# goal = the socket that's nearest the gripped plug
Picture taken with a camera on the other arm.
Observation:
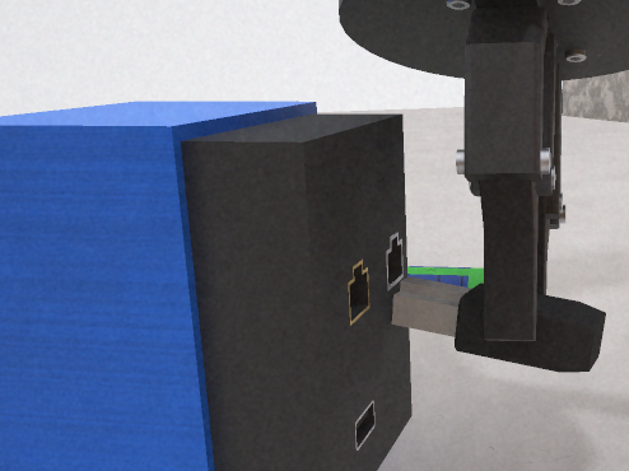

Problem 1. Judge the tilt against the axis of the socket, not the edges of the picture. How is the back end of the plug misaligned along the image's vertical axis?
Tilted down
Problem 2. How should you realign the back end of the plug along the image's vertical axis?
Tilt it up
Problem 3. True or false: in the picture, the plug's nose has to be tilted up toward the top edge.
False
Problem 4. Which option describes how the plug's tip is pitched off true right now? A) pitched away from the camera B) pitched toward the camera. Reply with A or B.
A
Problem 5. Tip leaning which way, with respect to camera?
Away from the camera.
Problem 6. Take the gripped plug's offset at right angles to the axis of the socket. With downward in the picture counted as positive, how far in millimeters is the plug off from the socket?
+8.2 mm
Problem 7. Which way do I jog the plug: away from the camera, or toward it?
toward
